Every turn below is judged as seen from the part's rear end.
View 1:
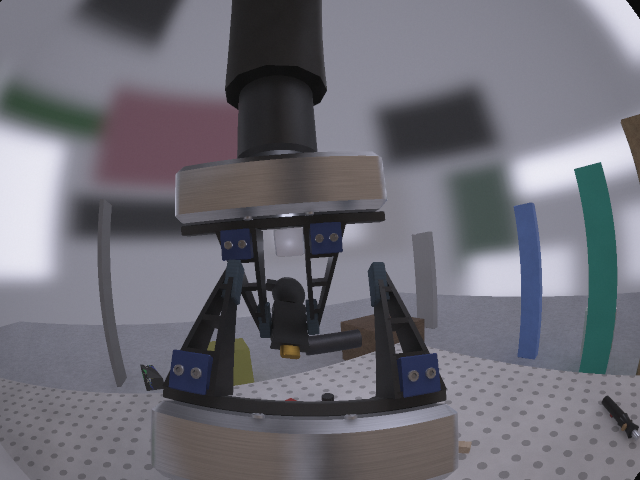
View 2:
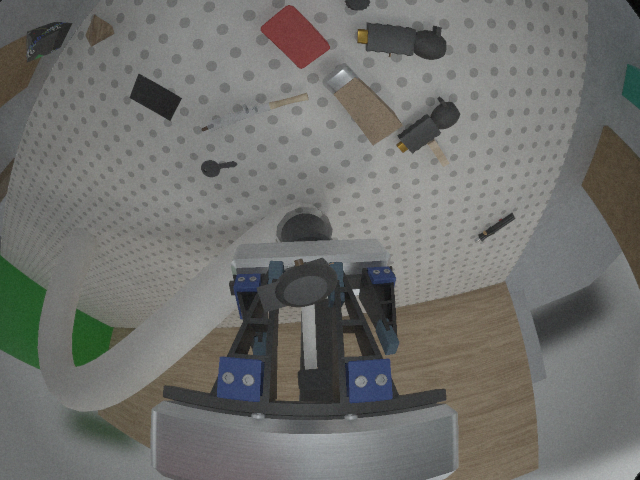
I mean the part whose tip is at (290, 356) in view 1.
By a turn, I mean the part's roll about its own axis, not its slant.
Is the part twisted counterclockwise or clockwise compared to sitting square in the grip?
counterclockwise
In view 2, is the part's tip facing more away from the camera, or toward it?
away
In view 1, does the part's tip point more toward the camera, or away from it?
toward
